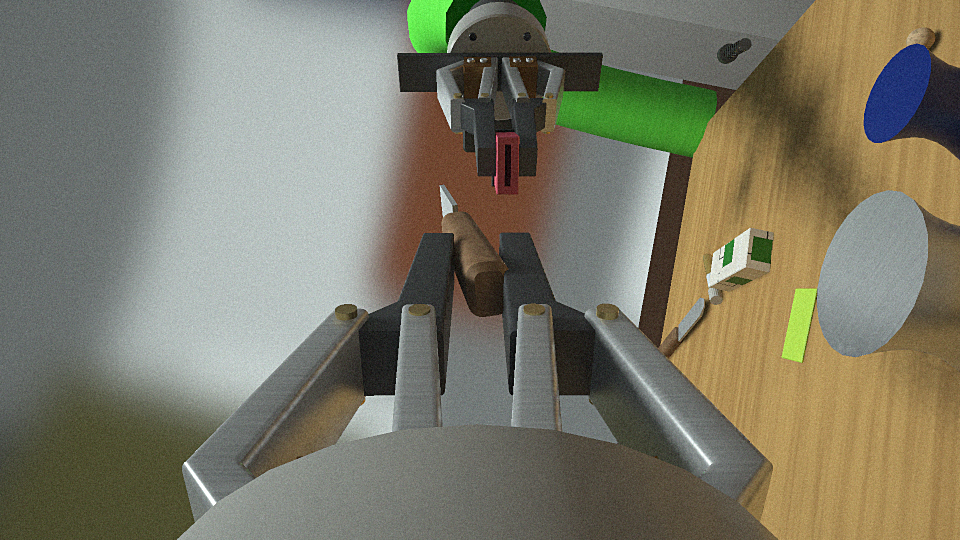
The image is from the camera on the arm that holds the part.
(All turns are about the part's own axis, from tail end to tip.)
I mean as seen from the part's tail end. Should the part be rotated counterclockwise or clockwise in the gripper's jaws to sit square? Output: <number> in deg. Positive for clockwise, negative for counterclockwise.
5
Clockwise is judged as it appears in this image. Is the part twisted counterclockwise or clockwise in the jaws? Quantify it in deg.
5 degrees counterclockwise
